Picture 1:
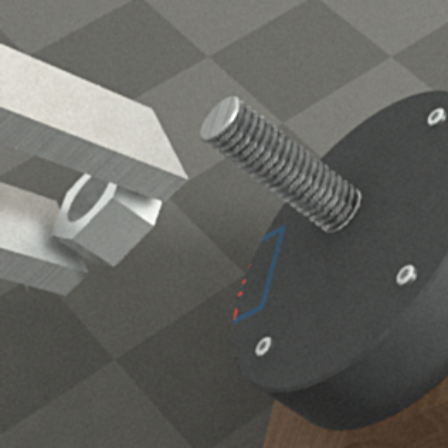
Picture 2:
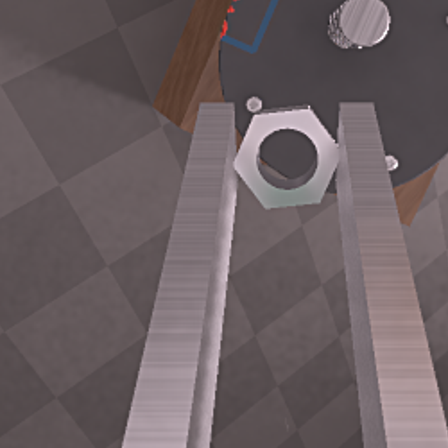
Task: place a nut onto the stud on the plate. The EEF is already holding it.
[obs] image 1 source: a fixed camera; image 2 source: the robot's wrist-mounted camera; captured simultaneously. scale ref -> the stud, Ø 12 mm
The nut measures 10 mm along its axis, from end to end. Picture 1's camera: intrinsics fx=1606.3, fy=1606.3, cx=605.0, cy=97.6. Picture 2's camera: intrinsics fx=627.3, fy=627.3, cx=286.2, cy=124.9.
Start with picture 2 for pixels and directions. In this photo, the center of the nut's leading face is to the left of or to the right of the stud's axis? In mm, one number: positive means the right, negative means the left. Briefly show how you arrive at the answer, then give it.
Leading end at (287, 151), stud at (364, 20)
Gap along the axis ≈ 8.5 mm
Pushed straight on, it lands at (287, 145)
Its miss has a component of 76.1 px to the left
Scale that way ≈ 4.39 px/mm
Offset = 76.1 / 4.39 = 17.3 mm
Answer: -17.3

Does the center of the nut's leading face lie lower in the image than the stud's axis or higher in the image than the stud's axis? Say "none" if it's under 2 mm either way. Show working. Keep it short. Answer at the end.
Leading end at (287, 151), stud at (364, 20)
Gap along the axis ≈ 8.5 mm
Pushed straight on, it lands at (287, 145)
Its miss has a component of 125.3 px toward the bottom of the picture
Scale that way ≈ 4.4 px/mm
Offset = 125.3 / 4.4 = 28.5 mm
Answer: Lower
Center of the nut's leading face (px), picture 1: (130, 223)
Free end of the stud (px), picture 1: (218, 117)
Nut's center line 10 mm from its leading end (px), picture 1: (90, 195)
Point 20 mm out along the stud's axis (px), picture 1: (144, 62)
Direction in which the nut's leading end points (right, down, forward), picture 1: [0.63, 0.58, 0.52]
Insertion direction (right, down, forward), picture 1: [0.63, 0.58, 0.52]
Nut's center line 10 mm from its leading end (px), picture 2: (287, 159)
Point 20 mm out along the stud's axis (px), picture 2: (376, 14)
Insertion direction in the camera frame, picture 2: [0.00, -0.11, 0.99]
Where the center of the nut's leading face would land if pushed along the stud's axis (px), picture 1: (164, 245)

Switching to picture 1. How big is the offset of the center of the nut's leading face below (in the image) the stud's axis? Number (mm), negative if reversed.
27.2

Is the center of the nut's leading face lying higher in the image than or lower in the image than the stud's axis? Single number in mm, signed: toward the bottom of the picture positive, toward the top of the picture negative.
27.2
